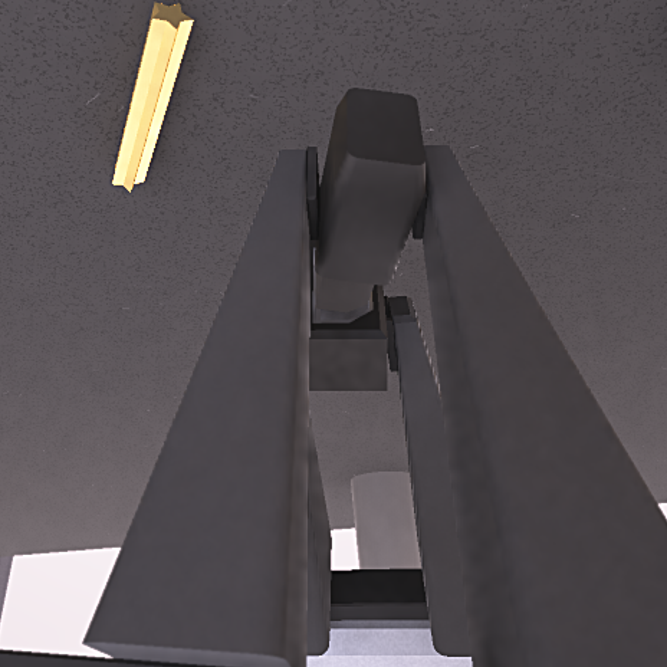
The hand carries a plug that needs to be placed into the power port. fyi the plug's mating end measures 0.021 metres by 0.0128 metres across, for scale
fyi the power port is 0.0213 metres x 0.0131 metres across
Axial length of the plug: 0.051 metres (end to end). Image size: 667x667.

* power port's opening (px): (342, 283)
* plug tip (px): (341, 276)
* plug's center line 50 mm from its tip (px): (383, 126)
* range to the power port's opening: 16.2 cm
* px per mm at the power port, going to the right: 3.9
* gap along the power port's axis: 2.8 mm
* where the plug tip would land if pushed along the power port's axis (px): (342, 283)
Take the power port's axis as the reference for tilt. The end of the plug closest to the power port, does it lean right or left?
It leans left.
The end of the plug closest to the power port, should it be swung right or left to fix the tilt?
It should be swung right.
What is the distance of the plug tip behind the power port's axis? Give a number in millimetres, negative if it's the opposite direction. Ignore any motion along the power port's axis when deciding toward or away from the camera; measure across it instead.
0.0
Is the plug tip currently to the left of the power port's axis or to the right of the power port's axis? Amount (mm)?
0.0 mm
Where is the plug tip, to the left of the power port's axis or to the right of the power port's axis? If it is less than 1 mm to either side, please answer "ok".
ok
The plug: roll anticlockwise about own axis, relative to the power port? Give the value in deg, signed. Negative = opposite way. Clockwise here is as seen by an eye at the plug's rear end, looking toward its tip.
-2
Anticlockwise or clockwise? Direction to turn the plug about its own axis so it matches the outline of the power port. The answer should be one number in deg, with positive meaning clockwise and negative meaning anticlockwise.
-2
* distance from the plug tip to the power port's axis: 0.0 mm
